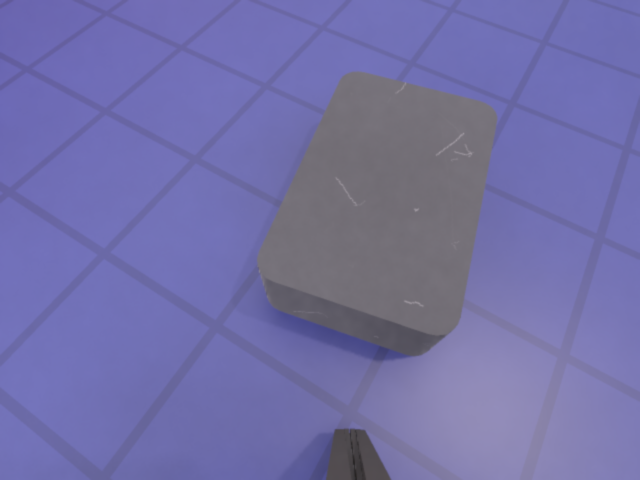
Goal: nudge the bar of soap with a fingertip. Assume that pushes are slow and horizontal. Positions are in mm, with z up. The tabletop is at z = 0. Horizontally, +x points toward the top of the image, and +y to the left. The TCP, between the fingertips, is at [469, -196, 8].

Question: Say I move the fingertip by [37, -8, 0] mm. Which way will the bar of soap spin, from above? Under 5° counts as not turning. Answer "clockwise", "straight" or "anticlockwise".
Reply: straight

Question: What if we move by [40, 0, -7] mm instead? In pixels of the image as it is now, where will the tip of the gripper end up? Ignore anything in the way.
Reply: [343, 304]

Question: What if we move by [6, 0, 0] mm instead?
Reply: [348, 409]
